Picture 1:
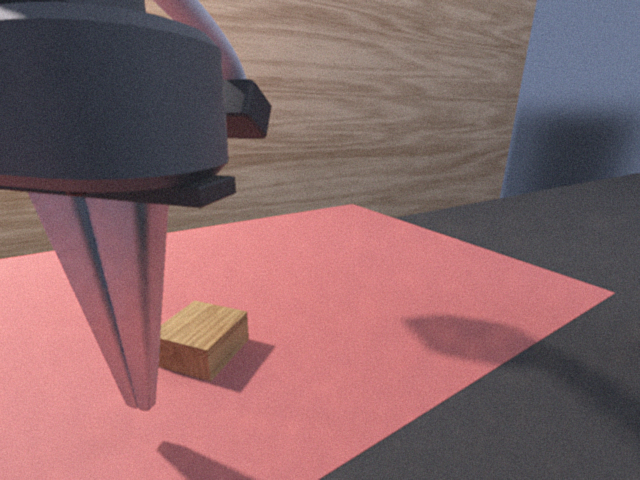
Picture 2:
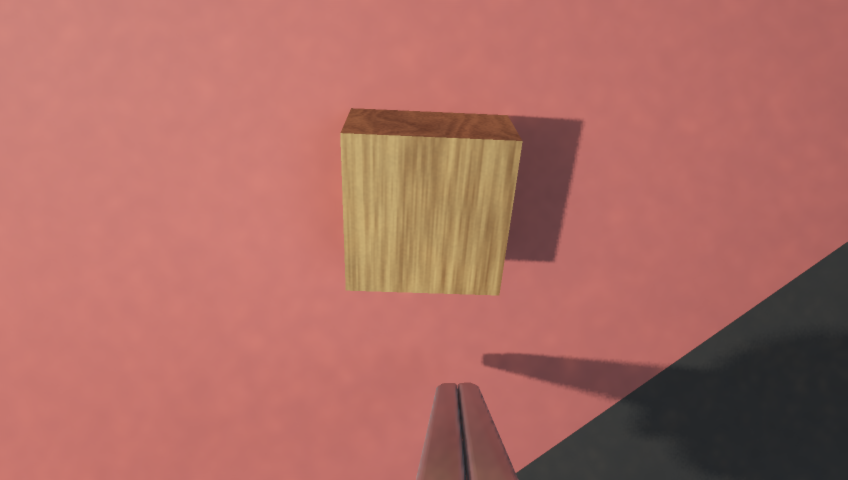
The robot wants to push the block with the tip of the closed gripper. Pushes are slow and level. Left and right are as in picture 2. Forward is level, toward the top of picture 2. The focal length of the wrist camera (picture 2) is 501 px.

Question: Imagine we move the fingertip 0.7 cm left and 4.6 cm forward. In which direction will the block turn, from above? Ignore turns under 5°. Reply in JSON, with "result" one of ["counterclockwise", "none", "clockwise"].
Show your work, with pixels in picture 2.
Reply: The push goes from [457, 388] to [435, 252].
In picture 2, it goes mostly up.
The center of mass is at [426, 203]. Projected to the push's height, it's at [426, 213].
The push's line passes through the center of mass.
Pushing up, through the center of mass, slides it with almost no turn.
Answer: {"result": "none"}

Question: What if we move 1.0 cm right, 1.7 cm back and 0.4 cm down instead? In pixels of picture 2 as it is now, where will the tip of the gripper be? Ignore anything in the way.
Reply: [486, 416]

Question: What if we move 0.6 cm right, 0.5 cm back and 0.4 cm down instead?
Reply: [474, 390]
